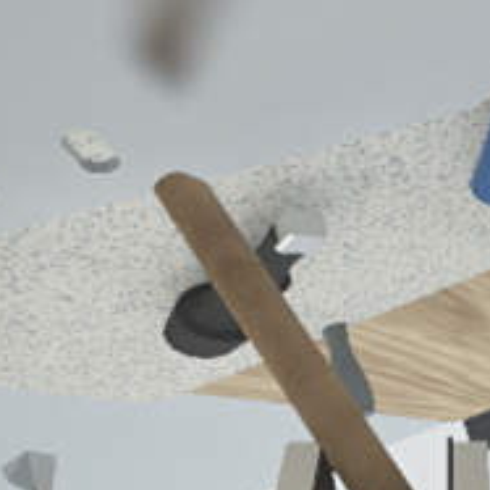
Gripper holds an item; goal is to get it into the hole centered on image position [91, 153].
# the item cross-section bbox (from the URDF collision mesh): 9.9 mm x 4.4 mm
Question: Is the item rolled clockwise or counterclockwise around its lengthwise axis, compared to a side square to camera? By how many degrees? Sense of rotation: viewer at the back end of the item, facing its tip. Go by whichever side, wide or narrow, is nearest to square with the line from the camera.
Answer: 20.7 degrees counterclockwise
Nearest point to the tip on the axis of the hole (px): (99, 216)
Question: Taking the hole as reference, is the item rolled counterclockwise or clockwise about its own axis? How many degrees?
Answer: 18.0 degrees counterclockwise
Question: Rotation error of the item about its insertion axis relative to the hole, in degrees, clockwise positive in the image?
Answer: -18.0
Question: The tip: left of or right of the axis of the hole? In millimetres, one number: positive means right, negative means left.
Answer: +10.4
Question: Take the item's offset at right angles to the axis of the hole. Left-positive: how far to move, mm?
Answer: 10.4 mm
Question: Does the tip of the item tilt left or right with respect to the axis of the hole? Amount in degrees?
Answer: 20.0 degrees left
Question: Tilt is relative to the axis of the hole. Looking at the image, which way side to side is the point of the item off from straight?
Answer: Left
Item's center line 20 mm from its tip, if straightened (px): (207, 328)
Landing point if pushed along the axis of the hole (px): (170, 124)
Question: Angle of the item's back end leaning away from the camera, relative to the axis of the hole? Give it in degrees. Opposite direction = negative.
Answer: +0.7
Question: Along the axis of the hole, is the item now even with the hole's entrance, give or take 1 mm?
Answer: No
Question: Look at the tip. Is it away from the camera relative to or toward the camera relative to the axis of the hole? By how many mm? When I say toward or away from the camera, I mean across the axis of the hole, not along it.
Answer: 5.2 mm toward
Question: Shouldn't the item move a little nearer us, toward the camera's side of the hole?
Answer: No
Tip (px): (181, 187)
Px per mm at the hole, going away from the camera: 4.4
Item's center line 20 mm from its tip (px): (262, 310)
